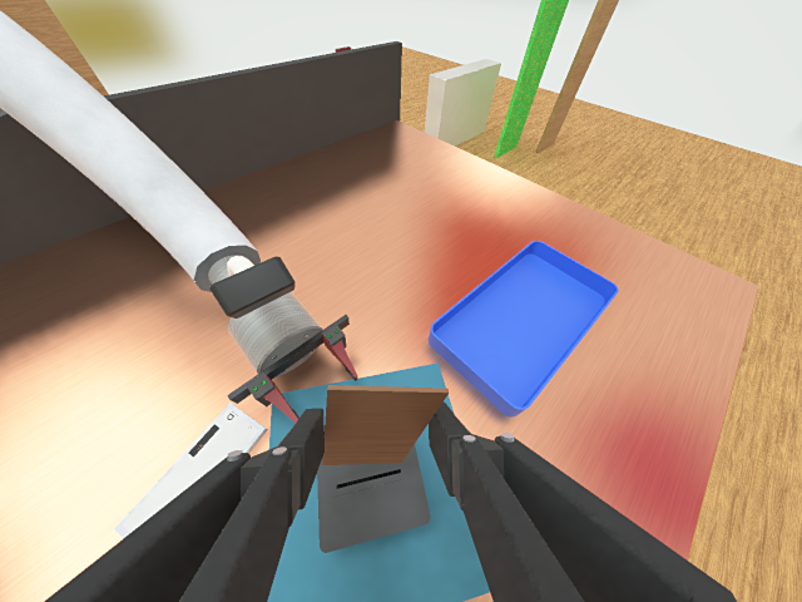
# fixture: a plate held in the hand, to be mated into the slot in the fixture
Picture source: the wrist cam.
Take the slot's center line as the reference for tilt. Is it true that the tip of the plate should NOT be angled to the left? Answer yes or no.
yes

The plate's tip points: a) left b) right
a

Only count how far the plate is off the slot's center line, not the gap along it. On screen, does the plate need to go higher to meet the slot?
No

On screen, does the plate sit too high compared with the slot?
Yes

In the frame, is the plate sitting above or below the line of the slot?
Above

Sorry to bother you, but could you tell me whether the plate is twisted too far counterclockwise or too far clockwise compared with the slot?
Clockwise

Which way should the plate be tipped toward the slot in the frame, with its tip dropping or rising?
rising

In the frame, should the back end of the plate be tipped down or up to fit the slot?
down

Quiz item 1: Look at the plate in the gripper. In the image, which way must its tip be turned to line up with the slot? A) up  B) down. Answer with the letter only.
A
